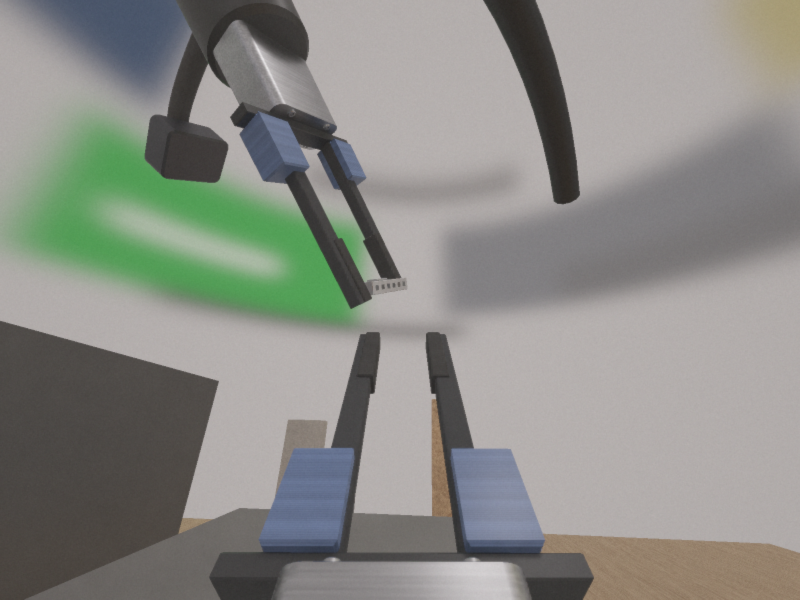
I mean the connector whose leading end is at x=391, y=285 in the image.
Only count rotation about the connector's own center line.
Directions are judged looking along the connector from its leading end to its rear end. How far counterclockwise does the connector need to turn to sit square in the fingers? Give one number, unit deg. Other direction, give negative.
8
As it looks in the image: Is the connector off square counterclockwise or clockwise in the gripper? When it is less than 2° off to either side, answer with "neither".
clockwise
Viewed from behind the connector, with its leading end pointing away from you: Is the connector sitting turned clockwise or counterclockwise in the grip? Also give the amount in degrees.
counterclockwise, 8°
